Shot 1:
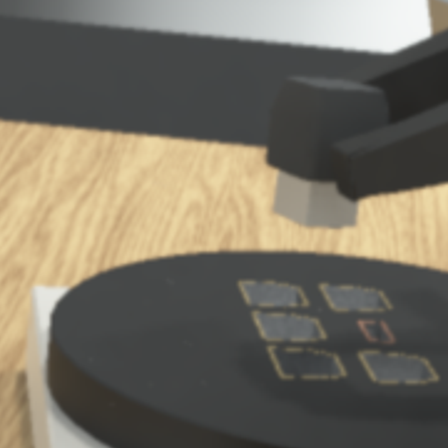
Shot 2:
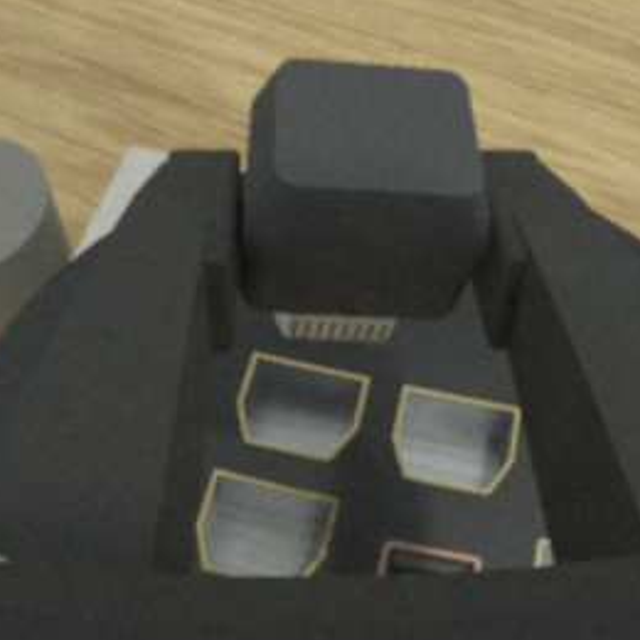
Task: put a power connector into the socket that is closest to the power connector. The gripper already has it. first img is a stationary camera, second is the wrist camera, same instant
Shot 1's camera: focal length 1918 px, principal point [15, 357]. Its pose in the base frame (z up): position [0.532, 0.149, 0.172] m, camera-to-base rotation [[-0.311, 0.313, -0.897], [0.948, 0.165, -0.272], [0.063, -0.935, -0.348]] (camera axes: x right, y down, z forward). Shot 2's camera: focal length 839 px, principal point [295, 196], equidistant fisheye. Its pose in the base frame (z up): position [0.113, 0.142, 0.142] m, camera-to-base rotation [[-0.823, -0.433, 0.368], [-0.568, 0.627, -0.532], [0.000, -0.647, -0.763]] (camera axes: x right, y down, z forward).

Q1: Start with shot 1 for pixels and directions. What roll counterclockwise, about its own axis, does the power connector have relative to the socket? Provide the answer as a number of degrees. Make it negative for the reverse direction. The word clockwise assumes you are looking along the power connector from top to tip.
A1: 15

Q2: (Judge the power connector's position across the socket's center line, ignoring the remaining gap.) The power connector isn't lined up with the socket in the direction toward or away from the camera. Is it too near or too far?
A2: Too far

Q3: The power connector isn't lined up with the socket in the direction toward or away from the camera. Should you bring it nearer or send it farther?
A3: Nearer

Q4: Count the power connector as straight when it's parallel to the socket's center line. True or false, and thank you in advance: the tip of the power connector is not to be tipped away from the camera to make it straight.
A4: False

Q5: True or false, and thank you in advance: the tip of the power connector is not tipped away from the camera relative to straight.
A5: True

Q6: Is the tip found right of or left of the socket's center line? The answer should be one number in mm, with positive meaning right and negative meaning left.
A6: -1.9

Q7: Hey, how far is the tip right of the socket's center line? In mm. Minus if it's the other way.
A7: -1.9
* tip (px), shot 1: [316, 221]
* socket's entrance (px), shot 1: [307, 363]
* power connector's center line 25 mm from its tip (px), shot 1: [331, 102]
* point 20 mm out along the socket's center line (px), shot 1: [318, 274]
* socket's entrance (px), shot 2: [299, 407]
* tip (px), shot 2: [334, 290]
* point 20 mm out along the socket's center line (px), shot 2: [299, 338]
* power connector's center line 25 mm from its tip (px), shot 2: [370, 151]
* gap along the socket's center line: 30.7 mm
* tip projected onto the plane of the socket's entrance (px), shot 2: [326, 406]
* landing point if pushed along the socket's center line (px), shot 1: [299, 357]
